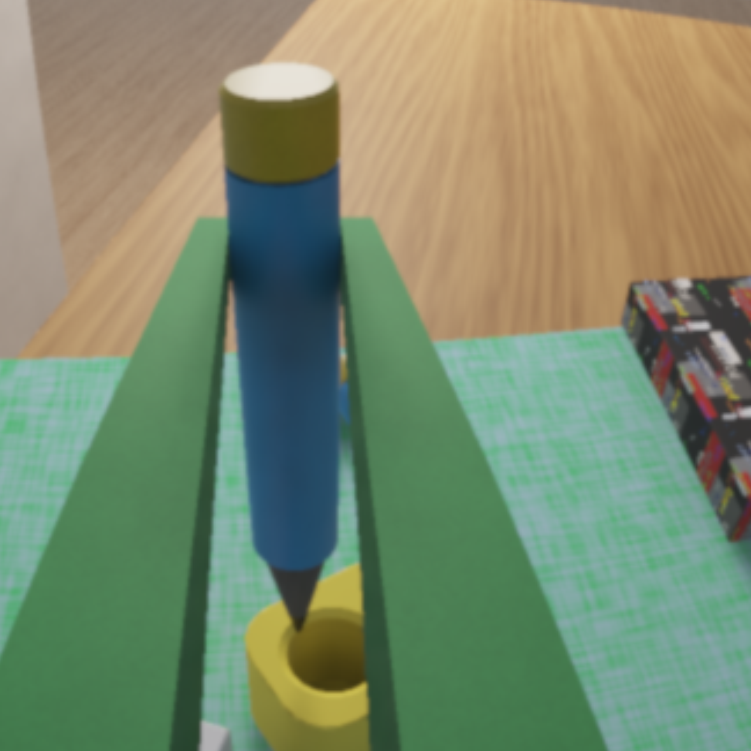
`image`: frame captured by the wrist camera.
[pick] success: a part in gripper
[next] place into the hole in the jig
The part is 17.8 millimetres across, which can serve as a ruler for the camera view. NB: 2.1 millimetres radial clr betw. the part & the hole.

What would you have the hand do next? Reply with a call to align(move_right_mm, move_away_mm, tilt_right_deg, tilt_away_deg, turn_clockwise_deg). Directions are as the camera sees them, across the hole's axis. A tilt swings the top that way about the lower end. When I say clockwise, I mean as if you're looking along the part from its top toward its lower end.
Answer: align(8.2, -1.2, 1, -2, 0)
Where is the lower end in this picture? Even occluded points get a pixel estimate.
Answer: [298, 629]
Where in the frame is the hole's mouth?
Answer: [332, 650]
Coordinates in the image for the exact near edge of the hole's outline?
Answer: [332, 689]
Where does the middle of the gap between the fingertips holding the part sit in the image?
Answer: [285, 236]
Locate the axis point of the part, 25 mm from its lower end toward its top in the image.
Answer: [295, 562]
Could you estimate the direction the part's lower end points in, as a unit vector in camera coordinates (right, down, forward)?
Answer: [0.03, 0.89, 0.46]
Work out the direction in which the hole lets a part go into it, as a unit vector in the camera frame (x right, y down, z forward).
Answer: [0.01, 0.87, 0.50]
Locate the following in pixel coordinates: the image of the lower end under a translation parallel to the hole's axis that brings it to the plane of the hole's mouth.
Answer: [298, 645]
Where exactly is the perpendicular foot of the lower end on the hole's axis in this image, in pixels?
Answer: [333, 634]
